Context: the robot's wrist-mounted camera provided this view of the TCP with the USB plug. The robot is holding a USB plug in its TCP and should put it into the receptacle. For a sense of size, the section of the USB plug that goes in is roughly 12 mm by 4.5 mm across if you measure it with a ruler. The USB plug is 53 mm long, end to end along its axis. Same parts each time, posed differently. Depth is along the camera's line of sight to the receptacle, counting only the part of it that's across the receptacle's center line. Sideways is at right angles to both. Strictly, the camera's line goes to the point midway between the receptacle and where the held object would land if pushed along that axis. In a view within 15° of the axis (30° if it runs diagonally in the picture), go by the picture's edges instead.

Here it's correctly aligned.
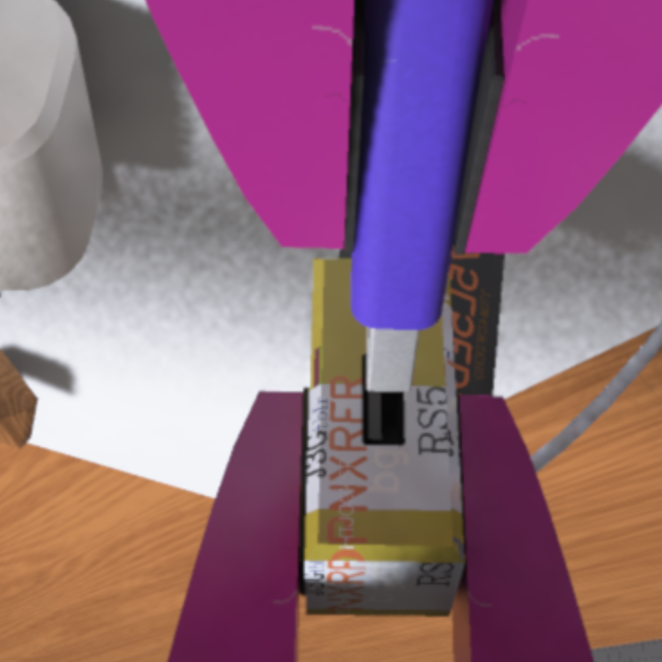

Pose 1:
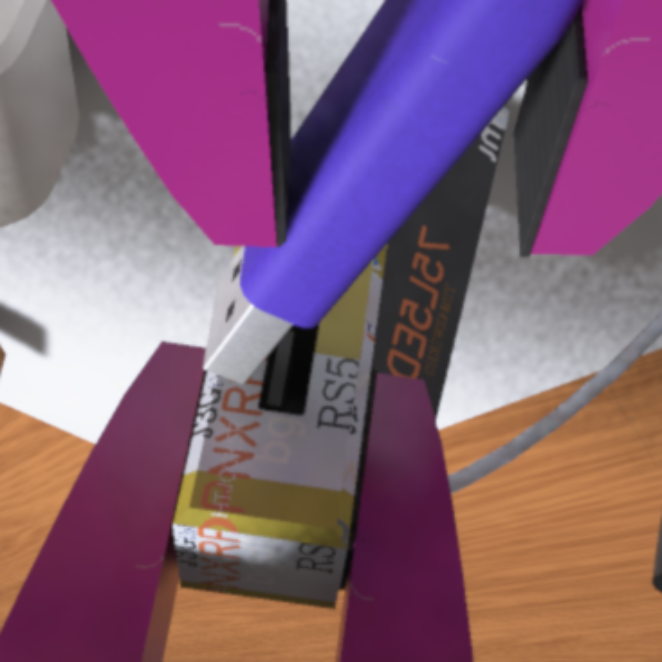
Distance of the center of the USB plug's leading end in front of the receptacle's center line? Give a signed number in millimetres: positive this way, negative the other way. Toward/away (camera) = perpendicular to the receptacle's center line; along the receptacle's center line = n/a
-1
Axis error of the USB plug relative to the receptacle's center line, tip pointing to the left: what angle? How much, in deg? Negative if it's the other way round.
25
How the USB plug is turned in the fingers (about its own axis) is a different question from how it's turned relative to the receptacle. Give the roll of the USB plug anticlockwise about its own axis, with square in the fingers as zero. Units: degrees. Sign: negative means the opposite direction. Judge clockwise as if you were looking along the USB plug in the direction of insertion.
-3
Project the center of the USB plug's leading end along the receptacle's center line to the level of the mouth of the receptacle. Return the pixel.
(230, 350)
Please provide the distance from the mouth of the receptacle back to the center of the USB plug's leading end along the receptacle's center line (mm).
3 mm

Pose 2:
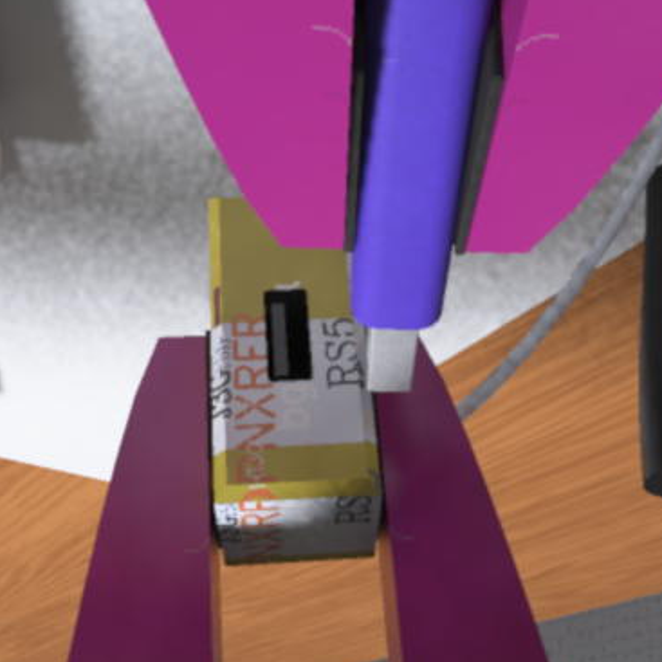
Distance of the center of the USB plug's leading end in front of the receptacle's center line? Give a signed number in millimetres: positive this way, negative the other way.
3
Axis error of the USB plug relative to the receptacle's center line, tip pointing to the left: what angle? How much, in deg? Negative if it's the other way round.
0
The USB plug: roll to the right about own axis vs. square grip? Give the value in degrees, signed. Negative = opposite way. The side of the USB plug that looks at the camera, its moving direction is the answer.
0
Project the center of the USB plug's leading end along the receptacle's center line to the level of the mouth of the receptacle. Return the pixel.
(386, 361)
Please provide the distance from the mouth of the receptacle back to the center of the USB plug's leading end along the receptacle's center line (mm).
3 mm

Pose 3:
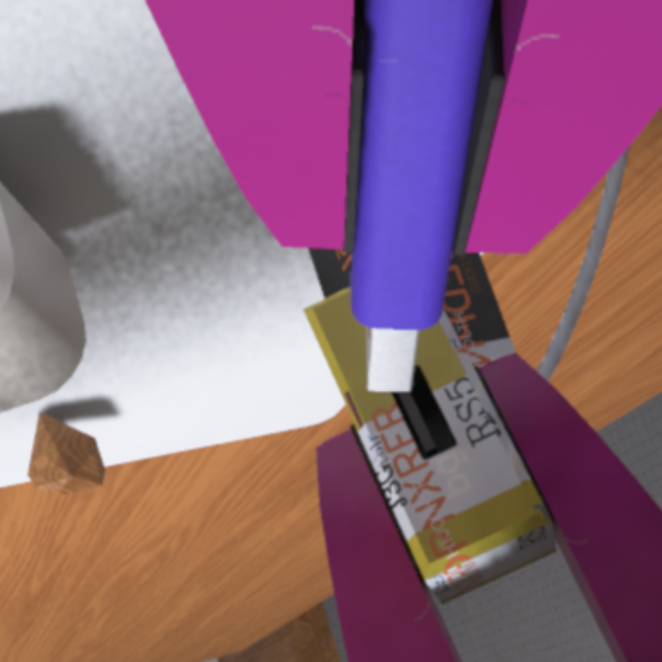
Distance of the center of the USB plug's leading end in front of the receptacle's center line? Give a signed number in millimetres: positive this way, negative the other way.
2
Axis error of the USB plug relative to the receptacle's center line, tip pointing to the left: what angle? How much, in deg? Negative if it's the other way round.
17
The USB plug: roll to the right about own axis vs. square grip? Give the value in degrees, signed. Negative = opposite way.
0
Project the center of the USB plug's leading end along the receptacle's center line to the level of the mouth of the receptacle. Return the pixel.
(422, 424)
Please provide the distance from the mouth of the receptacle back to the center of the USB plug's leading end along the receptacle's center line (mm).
24 mm

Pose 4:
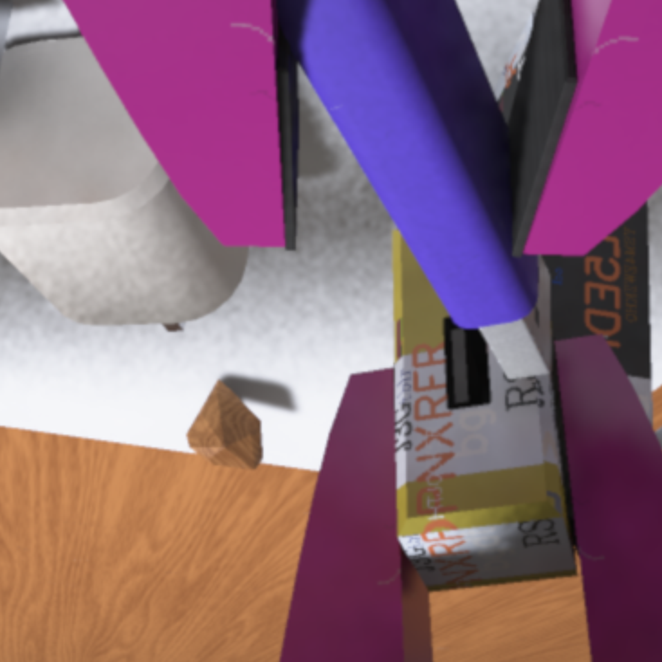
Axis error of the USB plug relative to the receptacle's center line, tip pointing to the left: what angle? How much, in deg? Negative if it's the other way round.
-8
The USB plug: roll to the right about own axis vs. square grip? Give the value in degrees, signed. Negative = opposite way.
-4
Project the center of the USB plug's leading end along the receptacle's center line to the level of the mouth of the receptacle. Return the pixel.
(534, 346)
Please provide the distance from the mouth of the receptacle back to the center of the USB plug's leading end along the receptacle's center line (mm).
3 mm

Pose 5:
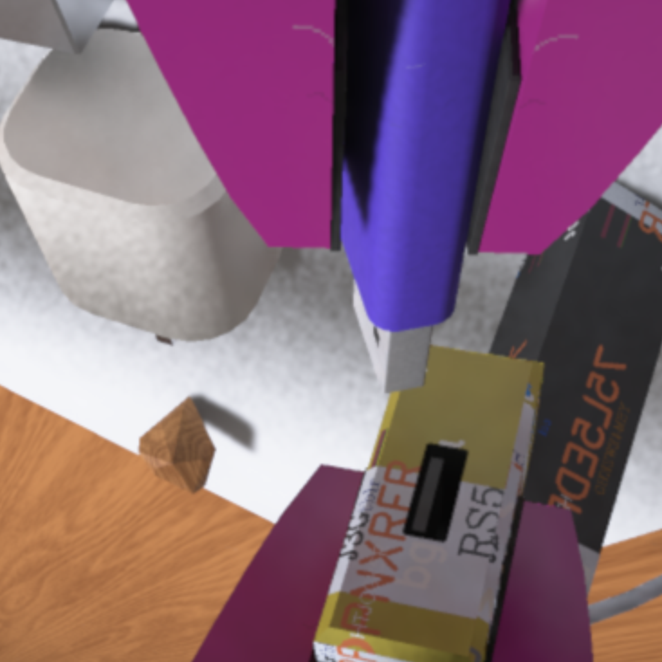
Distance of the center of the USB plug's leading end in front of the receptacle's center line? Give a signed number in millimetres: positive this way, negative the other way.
-10
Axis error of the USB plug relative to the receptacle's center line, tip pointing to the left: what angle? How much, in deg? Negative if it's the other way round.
5
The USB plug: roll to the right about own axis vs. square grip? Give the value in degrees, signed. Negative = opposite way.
15
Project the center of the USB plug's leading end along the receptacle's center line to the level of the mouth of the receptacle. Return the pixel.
(390, 414)
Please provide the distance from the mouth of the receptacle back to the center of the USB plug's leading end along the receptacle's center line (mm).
12 mm

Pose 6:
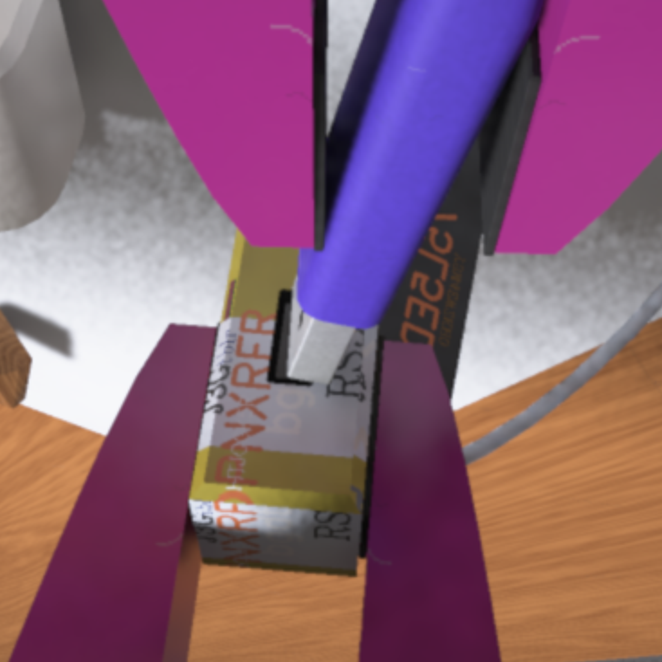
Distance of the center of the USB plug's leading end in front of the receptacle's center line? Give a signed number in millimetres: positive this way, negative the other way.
0
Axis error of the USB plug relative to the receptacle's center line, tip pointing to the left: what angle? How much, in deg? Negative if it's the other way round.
14
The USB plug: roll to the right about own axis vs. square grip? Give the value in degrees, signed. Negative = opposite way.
-2
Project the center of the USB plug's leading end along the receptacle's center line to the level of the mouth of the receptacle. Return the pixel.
(311, 338)
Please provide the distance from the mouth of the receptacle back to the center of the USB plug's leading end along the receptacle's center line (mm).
1 mm

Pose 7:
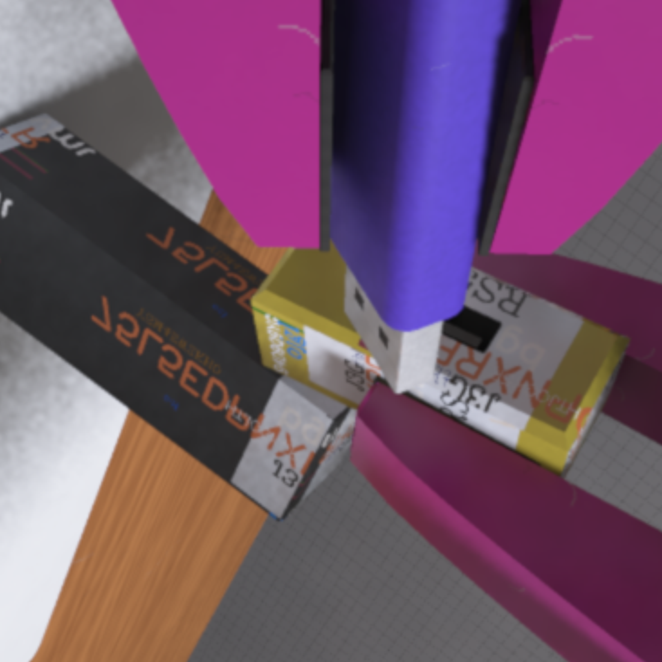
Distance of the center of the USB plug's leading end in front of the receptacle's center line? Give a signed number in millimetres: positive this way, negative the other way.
9
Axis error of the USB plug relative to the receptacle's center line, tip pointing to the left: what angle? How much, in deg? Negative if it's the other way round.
3
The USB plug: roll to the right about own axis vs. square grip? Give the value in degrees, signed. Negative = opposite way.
27
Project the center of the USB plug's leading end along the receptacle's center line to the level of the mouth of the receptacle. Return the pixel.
(387, 384)
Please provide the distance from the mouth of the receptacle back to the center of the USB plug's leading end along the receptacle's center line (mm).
8 mm
